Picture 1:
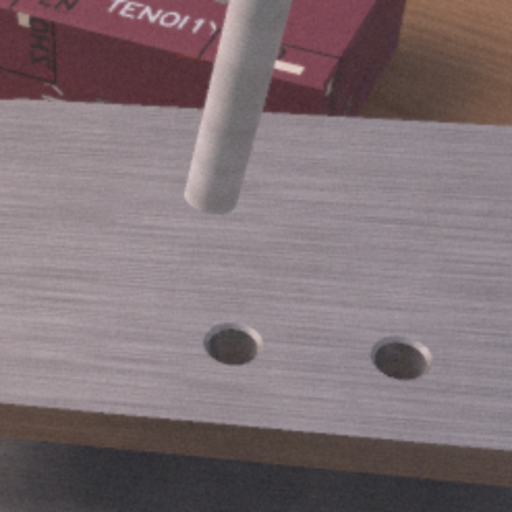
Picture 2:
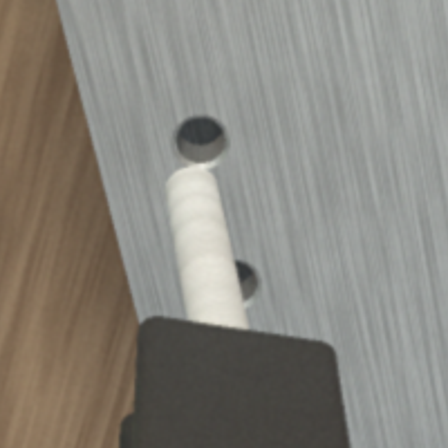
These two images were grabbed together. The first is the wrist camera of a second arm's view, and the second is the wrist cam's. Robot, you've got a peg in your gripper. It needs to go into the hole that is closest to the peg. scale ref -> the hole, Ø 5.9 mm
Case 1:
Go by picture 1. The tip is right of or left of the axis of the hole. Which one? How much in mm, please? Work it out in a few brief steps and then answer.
Tip at [210, 197], hole at [233, 343]
Gap along the axis ≈ 22.5 mm
Pushed straight in, it lands at [198, 342]
Its miss has a component of 34.4 px left
Scale that way ≈ 8.45 px/mm
Offset = 34.4 / 8.45 = 4.1 mm
So: Left, 4.1 mm

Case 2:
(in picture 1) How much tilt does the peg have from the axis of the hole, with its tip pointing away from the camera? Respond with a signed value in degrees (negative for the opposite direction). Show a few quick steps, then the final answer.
If it were straight, the peg would be seen about 50° from end-on
It's seen about 55° from end-on
Its tail end leans 55 - 50 = 5° away from the camera, so its tip points toward the camera
So: -5

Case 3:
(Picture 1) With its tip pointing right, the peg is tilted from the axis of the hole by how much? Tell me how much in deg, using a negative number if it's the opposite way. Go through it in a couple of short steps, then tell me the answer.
Tip at [210, 197]
20 mm back along its center line: [253, 30]
If it were straight, that would be at [224, 35]
The difference has a component of 28.0 px right
At about 10.6 px/mm, that's 28.0 / 10.6 = 2.6 mm
Its tail end leans asin(2.6 / 20) = 7° that way, so its tip points left
So: -7
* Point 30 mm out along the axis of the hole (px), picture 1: [256, 141]
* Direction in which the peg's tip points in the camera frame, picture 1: [-0.09, 0.72, 0.69]
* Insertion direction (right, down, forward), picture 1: [0.05, 0.69, 0.72]
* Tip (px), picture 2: [191, 190]
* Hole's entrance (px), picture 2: [200, 142]
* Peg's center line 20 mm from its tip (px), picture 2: [211, 294]
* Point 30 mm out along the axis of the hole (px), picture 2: [202, 254]
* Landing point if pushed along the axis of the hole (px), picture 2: [190, 112]

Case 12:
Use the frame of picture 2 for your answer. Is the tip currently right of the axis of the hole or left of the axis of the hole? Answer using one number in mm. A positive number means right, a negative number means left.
-1.1

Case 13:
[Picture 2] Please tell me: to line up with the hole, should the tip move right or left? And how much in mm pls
Right, 1.1 mm
